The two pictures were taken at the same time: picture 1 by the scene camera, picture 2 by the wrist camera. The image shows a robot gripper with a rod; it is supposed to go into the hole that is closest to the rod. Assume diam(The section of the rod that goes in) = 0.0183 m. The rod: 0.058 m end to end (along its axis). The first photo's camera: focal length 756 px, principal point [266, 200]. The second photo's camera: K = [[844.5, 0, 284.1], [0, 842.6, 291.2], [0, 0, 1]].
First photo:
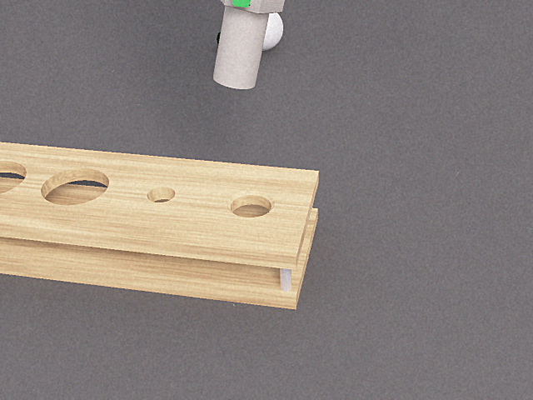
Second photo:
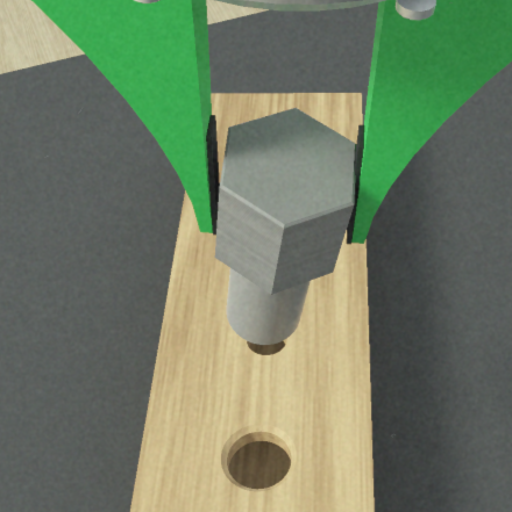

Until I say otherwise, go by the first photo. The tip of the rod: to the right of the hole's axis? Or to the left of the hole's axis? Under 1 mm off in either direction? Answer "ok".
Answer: Left

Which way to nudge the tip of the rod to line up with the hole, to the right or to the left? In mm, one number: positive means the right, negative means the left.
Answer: +5.2

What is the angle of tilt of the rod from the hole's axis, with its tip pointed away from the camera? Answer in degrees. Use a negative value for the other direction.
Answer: -6

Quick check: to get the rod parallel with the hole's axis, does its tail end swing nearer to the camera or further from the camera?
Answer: Nearer

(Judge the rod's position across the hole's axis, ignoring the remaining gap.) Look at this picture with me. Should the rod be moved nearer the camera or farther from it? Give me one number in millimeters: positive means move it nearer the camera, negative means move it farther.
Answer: +5.9 mm

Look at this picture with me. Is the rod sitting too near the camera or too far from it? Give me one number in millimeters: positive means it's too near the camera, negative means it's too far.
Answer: -5.9 mm
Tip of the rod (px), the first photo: [234, 80]
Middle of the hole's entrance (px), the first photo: [250, 203]
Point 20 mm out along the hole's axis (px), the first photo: [249, 167]
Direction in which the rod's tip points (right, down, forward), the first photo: [-0.20, 0.87, 0.46]
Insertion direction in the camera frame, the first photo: [0.02, 0.82, 0.57]
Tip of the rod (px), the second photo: [263, 311]
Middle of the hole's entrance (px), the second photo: [258, 456]
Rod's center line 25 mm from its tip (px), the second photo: [273, 257]
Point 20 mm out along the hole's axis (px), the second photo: [254, 420]
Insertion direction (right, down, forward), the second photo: [0.04, 0.65, 0.76]
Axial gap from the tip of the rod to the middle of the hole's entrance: 60.0 mm
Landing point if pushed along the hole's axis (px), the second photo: [275, 438]
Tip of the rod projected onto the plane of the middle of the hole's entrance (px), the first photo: [239, 196]

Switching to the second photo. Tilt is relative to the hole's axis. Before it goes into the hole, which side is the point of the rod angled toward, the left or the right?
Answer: It's angled toward the left.

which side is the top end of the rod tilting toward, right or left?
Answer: right
